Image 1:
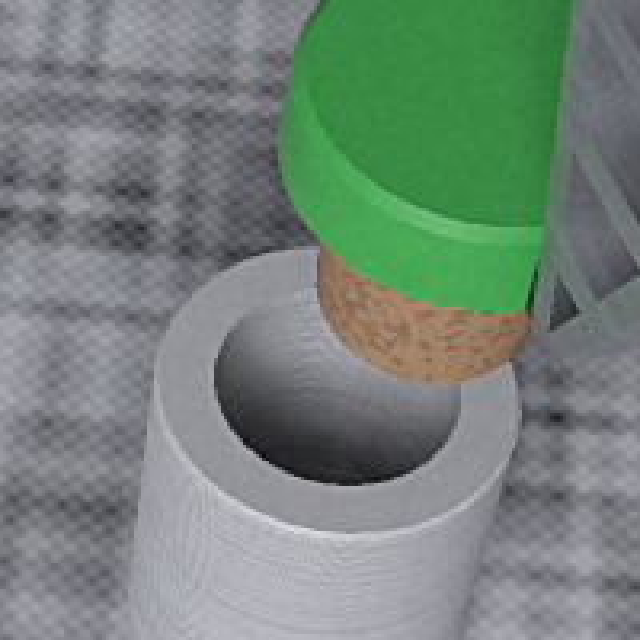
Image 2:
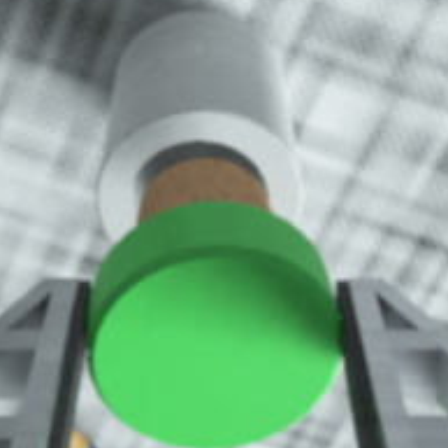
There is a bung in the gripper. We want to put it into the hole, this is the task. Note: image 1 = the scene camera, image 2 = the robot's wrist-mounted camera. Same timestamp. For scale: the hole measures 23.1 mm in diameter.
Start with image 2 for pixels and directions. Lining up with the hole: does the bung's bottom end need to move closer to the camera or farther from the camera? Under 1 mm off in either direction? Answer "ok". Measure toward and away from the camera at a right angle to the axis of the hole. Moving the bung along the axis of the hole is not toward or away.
farther
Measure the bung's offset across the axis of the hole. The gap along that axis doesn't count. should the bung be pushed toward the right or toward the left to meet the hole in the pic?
toward the left
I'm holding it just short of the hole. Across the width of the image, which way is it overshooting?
To the right.
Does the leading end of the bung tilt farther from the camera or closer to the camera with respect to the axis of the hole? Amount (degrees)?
0 degrees
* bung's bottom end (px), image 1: (425, 291)
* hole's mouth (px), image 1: (337, 384)
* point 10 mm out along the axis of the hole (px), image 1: (351, 317)
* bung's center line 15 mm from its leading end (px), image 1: (457, 186)
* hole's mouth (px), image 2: (199, 200)
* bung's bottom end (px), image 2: (204, 215)
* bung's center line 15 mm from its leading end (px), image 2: (209, 283)
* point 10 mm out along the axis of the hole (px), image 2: (199, 239)
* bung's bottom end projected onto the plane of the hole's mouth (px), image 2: (203, 167)
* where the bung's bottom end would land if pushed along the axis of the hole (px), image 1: (405, 376)
